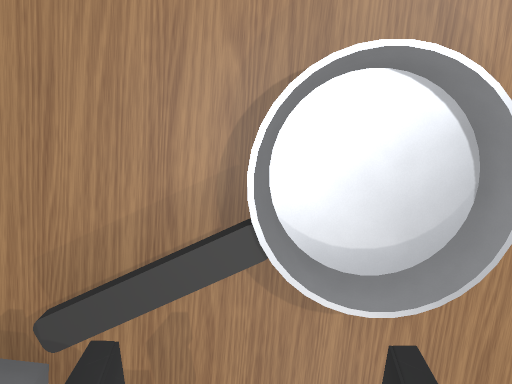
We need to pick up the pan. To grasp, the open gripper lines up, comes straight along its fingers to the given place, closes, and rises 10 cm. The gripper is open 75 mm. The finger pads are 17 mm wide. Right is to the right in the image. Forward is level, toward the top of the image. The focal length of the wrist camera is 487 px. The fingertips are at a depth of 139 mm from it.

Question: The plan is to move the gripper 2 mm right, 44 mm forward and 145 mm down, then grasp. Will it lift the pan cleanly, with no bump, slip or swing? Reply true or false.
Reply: false

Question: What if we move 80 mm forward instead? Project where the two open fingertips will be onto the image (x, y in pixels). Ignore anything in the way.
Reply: [105, 77] and [401, 82]

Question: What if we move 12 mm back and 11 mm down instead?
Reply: [134, 378] and [373, 381]
